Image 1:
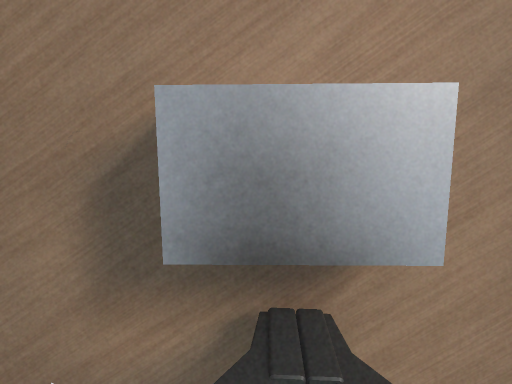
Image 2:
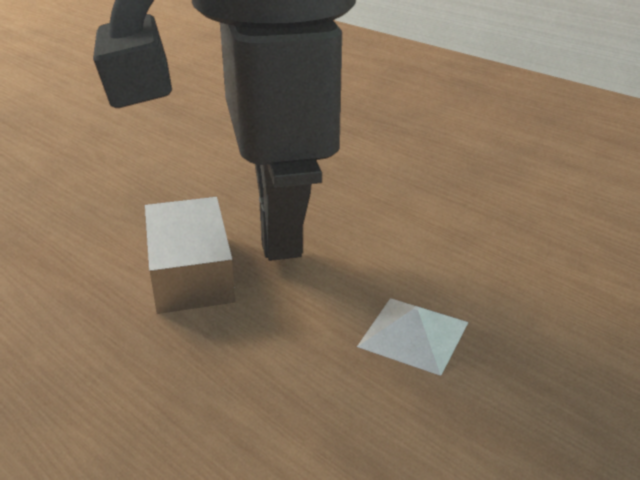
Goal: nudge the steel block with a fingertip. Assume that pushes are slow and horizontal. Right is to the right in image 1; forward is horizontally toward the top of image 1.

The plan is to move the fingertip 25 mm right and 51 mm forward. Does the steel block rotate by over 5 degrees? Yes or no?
Yes

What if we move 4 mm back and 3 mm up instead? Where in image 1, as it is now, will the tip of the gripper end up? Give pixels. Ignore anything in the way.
(293, 359)

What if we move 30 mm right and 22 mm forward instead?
(402, 272)
